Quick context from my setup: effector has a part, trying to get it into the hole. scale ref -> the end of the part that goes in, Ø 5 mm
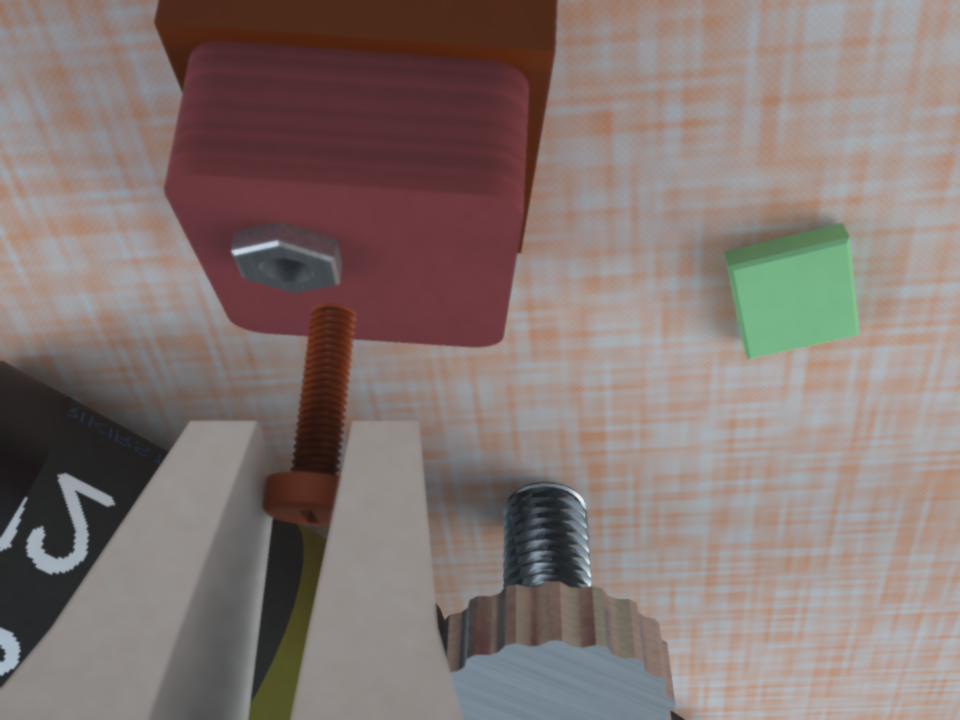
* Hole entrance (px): (286, 270)
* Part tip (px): (334, 311)
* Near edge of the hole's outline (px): (287, 258)
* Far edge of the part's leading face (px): (332, 320)
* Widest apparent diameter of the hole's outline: 55 px
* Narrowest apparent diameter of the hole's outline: 23 px
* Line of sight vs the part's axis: 67°
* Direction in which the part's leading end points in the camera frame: [0.06, -0.93, 0.36]
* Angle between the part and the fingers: 26°
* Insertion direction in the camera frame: [0.06, -0.93, 0.36]
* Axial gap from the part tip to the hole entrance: 7.4 mm
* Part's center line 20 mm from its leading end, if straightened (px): (312, 492)

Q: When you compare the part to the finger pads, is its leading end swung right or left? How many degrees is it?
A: Right, 3°

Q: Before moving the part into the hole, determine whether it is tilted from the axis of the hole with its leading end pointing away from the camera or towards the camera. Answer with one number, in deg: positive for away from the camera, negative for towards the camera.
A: 0

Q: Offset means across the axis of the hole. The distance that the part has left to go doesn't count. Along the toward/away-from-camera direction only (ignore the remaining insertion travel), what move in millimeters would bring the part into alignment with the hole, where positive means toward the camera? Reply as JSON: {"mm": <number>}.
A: {"mm": -7.2}

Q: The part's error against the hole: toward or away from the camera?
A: Toward
